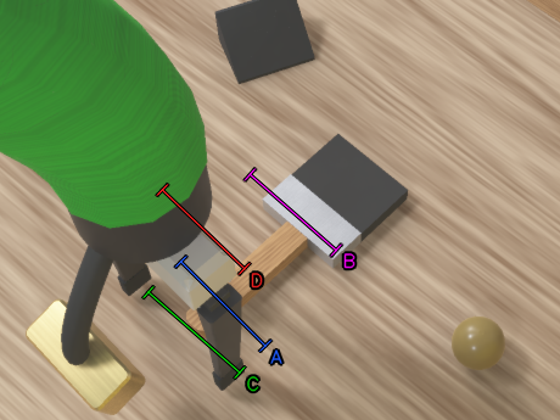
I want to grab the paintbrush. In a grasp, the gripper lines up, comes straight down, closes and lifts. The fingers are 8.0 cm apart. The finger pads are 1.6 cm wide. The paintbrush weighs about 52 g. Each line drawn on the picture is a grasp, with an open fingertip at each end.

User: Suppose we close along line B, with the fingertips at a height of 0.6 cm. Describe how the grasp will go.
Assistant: A finger hits the paintbrush on the way in.
